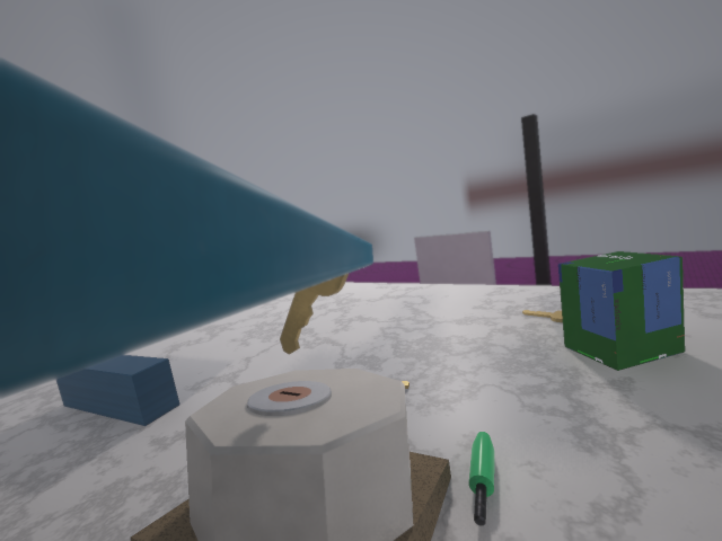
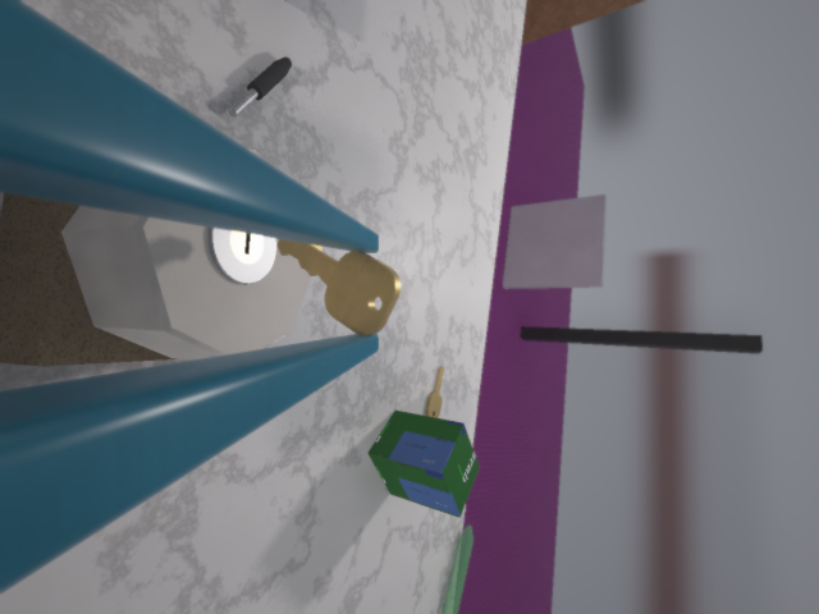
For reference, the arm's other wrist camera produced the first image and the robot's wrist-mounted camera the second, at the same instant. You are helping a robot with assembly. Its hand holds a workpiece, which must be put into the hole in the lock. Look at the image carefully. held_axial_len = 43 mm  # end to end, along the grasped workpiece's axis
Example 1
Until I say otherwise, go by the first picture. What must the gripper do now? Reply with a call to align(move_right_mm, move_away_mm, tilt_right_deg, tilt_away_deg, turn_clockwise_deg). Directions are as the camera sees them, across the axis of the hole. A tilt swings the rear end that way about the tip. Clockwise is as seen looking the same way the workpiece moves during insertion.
align(0.0, 1.0, -20, 20, 6)
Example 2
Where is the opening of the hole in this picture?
(290, 393)
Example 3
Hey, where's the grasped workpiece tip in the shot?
(287, 352)
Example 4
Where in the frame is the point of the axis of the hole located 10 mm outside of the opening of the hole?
(288, 363)
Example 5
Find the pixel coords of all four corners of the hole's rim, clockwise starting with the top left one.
(278, 393), (283, 391), (302, 394), (297, 396)
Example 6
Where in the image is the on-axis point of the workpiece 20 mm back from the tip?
(306, 297)
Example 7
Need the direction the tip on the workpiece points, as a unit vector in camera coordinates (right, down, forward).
[-0.34, 0.92, 0.21]
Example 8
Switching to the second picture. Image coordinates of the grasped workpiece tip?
(280, 241)
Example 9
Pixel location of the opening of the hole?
(247, 242)
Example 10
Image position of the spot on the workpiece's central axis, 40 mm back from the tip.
(380, 305)
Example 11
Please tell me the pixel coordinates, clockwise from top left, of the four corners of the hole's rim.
(246, 228), (251, 230), (249, 255), (243, 253)
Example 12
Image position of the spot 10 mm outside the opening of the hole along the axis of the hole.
(272, 240)
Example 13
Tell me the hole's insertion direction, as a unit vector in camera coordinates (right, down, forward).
[-0.93, -0.01, 0.38]
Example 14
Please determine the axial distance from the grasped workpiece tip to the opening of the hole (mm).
13.9 mm
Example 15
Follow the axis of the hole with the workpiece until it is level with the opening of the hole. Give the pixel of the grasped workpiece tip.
(245, 243)
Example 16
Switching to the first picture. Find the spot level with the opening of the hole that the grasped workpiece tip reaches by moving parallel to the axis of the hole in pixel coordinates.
(290, 394)
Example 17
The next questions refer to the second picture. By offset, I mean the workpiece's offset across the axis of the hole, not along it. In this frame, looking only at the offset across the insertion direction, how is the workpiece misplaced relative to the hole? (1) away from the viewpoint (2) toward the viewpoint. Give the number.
2
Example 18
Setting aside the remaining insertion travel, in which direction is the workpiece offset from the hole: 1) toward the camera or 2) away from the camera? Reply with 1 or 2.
1
